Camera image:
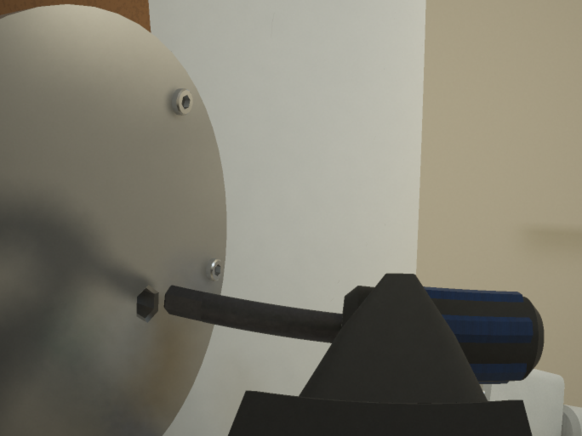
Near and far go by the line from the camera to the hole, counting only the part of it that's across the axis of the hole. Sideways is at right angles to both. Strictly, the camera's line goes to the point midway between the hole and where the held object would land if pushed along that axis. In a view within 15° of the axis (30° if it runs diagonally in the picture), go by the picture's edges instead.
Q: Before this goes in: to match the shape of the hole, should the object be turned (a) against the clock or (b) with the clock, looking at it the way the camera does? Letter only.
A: a
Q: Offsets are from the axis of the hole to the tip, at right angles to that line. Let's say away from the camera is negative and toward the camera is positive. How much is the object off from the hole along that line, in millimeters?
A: -2.4 mm
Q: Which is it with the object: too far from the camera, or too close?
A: Too far from the camera, 2.4 mm.
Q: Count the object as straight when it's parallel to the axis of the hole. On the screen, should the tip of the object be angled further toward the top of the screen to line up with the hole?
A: Yes
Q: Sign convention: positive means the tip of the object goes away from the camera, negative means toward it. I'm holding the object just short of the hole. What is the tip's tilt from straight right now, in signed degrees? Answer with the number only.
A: -15
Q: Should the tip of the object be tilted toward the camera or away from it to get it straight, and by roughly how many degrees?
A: Away from the camera, 15°
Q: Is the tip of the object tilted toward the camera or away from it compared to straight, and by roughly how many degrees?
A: Toward the camera, 15°
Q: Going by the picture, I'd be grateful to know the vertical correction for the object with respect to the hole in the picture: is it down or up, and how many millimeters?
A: Down, 2.9 mm
